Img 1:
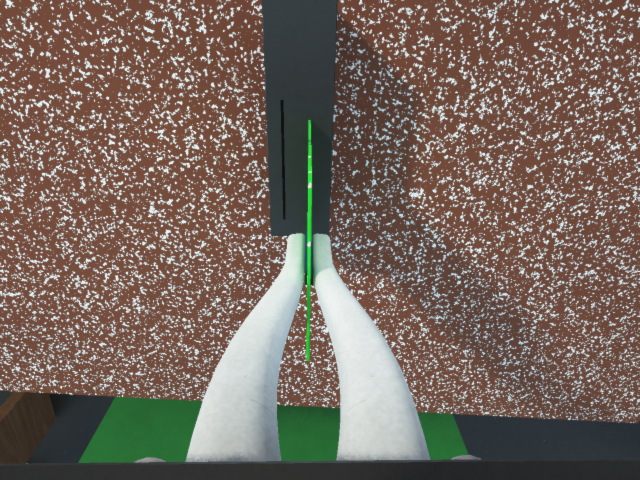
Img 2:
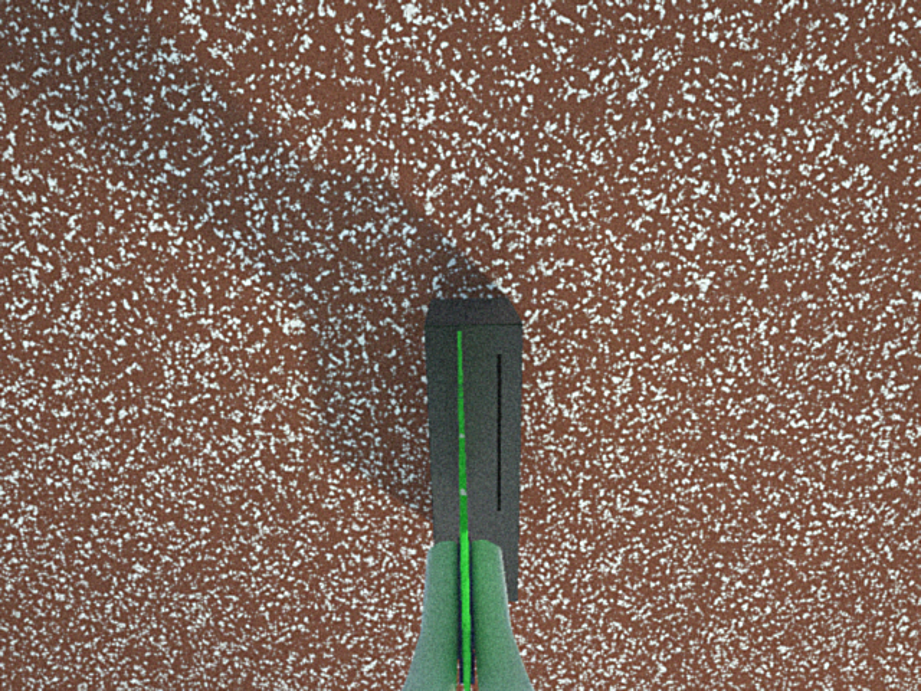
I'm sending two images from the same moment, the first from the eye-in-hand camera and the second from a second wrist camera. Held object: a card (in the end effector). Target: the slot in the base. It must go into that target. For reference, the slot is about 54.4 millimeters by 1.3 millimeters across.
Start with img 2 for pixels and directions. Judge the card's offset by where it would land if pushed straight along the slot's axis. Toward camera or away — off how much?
9 mm toward the camera.
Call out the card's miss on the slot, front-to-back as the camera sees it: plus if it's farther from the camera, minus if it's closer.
-9 mm
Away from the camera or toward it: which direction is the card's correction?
Away from the camera.
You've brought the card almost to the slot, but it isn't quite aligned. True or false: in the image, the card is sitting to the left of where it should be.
True
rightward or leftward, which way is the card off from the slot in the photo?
leftward
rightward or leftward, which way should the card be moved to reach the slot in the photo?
rightward
